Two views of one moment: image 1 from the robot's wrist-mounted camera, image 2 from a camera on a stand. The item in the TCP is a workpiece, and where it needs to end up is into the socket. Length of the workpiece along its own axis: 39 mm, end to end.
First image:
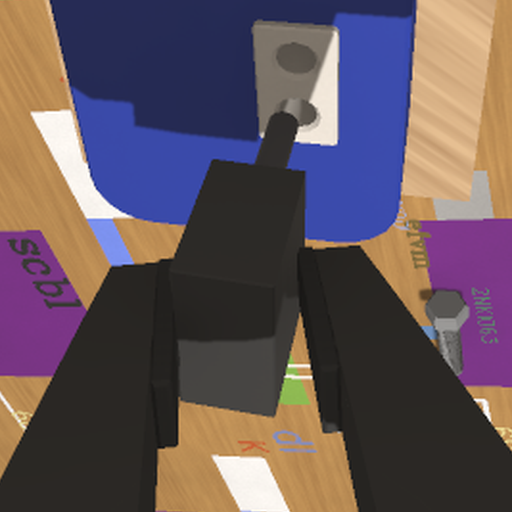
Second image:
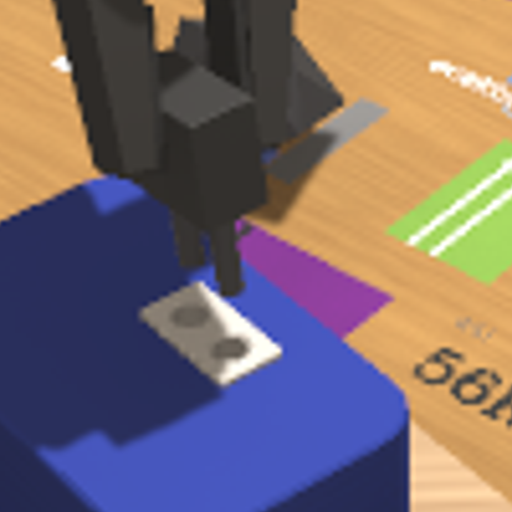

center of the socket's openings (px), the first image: (296, 89)
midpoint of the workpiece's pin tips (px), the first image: (283, 154)
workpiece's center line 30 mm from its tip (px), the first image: (240, 295)
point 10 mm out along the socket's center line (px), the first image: (286, 132)
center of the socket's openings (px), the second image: (210, 329)
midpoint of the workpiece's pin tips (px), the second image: (212, 275)
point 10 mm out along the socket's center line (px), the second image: (207, 285)
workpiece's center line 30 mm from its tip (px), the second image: (187, 130)
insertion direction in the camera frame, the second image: [0.04, 0.84, 0.54]
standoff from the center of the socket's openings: 13 mm
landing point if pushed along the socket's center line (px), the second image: (215, 334)
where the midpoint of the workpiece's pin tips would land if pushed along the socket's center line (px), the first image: (296, 96)
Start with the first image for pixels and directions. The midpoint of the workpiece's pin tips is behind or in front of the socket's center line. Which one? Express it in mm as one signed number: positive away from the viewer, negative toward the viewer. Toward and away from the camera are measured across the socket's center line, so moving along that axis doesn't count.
+2
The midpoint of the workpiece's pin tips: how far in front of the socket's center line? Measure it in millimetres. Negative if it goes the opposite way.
-2
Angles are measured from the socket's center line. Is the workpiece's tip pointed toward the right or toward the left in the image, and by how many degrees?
Toward the right, 3°
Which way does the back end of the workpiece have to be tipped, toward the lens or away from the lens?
Away from the lens
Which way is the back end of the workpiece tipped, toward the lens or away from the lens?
Toward the lens
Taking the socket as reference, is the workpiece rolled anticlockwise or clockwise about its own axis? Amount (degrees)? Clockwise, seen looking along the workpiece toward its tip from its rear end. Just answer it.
clockwise, 1 degree
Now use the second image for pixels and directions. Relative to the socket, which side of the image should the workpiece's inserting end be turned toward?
Left
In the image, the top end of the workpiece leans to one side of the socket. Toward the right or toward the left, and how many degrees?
Toward the left, 5°
